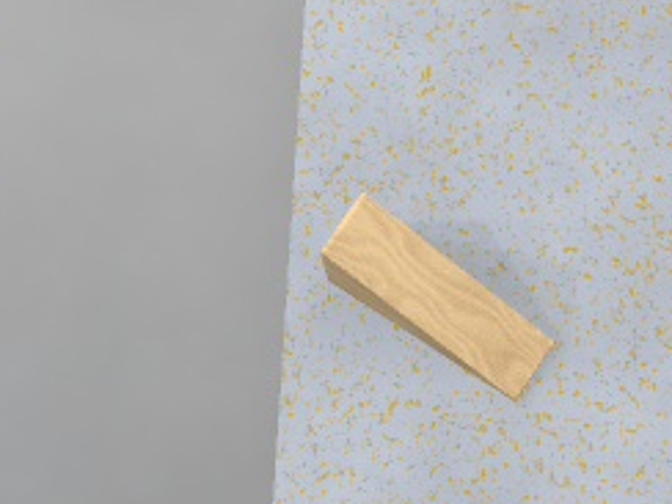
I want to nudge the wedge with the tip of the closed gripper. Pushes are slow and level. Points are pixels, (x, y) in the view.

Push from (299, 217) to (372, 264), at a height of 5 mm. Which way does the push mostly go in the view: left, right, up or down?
right

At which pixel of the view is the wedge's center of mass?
(412, 285)

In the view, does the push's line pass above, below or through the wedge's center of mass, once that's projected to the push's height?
Through it

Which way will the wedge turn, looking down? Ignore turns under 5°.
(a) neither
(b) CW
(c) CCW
a
